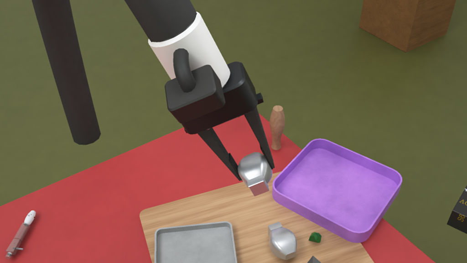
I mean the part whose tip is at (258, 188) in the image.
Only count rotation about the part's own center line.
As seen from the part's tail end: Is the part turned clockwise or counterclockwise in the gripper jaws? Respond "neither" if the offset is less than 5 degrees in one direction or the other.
neither
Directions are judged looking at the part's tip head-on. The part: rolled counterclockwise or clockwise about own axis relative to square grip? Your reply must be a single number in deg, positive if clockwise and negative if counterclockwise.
0
